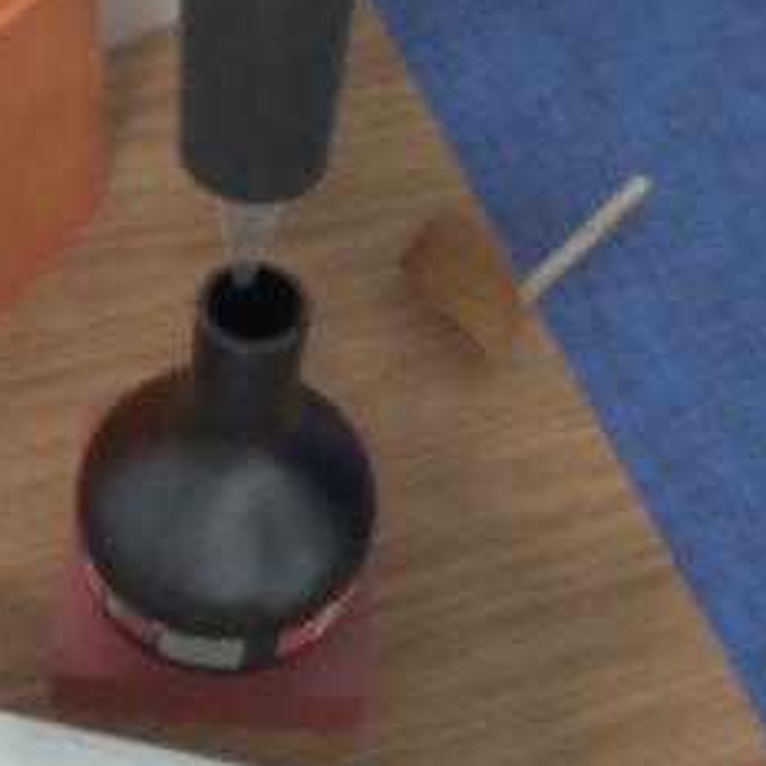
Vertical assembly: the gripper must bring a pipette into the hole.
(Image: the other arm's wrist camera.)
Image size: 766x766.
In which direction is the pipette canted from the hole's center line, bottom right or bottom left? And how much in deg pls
Right, 1°
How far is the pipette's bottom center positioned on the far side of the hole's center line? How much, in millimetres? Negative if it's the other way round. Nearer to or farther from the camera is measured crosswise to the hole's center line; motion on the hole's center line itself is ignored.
3.5
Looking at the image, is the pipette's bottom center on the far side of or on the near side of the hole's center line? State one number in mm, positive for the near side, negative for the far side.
-3.5
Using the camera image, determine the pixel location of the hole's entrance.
(254, 303)
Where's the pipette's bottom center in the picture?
(242, 279)
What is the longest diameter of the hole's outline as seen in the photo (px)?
96 px
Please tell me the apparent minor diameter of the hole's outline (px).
75 px
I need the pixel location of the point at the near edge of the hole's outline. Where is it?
(249, 341)
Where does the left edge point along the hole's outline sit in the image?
(206, 296)
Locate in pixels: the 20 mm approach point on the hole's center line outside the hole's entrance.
(268, 200)
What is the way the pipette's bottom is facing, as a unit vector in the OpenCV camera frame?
[-0.06, 0.50, 0.86]
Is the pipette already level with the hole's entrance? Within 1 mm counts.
Yes
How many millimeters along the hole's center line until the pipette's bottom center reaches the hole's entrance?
0.4 mm
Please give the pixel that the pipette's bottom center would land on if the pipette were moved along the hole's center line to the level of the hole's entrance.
(241, 281)
